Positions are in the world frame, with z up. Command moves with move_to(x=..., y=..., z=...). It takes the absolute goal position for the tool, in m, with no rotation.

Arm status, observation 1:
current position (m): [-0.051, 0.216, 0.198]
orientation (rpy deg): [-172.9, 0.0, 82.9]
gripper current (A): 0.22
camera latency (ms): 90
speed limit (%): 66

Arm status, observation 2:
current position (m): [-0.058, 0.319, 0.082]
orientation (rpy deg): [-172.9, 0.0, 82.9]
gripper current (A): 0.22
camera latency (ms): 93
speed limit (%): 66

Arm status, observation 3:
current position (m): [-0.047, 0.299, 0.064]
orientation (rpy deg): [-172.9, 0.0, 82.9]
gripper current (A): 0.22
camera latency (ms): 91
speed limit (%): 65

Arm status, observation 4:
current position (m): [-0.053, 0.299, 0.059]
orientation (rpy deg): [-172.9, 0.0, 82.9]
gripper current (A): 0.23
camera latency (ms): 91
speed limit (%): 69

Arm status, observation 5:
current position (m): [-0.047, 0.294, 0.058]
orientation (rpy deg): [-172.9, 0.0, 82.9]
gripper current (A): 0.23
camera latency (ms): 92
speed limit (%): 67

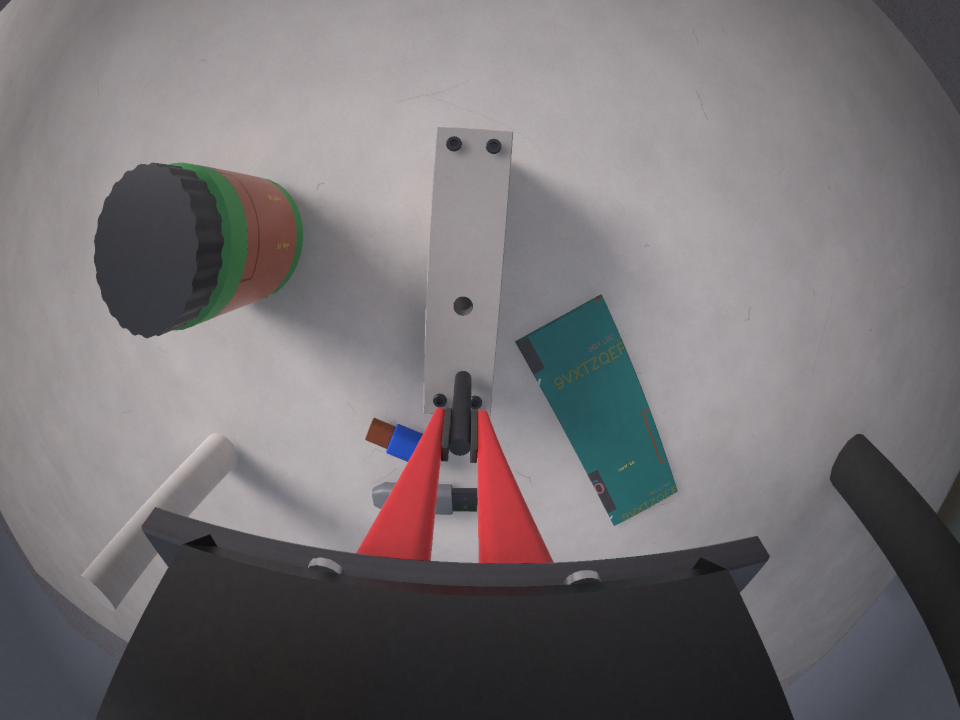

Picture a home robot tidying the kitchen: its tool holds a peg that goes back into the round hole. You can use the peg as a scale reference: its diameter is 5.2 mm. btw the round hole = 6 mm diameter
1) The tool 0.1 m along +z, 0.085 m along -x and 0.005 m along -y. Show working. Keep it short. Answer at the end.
Now at [-0.047, 0.294, 0.058]
Move by [-0.085, -0.005, 0.100]
x: -0.047 - 0.085 = -0.132
y: 0.294 - 0.005 = 0.289
z: 0.058 + 0.100 = 0.158
Answer: move_to(x=-0.132, y=0.289, z=0.158)
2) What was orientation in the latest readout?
[-172.9, 0.0, 82.9]
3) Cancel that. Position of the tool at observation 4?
[-0.053, 0.299, 0.059]
